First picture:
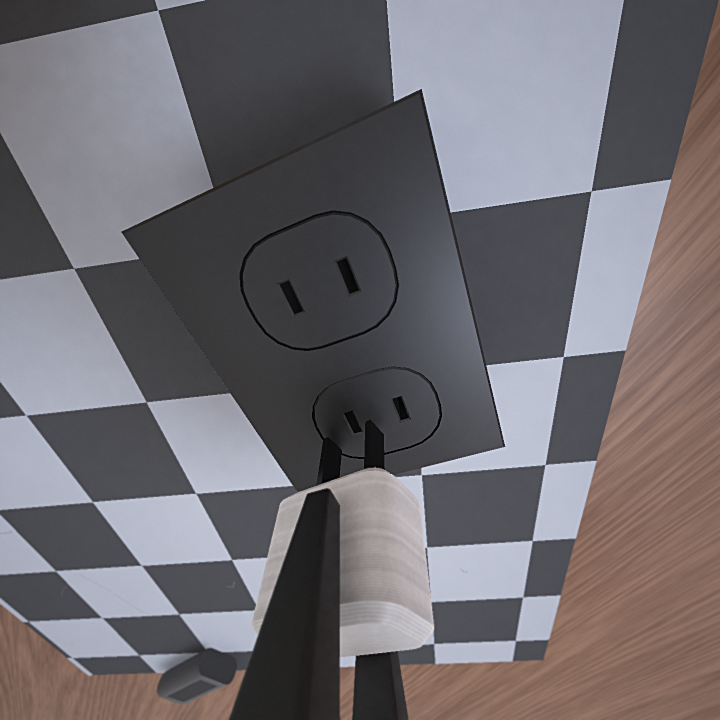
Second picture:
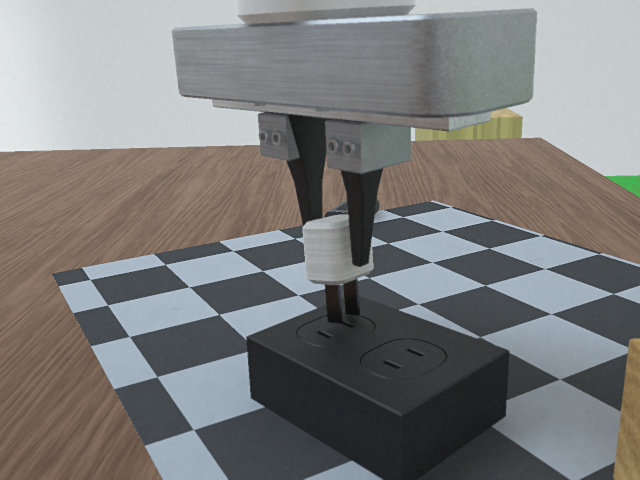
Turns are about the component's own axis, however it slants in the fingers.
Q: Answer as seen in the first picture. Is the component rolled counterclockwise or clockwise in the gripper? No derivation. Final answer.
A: Counterclockwise
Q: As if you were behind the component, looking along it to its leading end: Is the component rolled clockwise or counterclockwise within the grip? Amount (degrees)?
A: Counterclockwise, 11 degrees
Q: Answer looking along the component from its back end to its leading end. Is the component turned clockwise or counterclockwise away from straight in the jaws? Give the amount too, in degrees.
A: Counterclockwise, 11 degrees
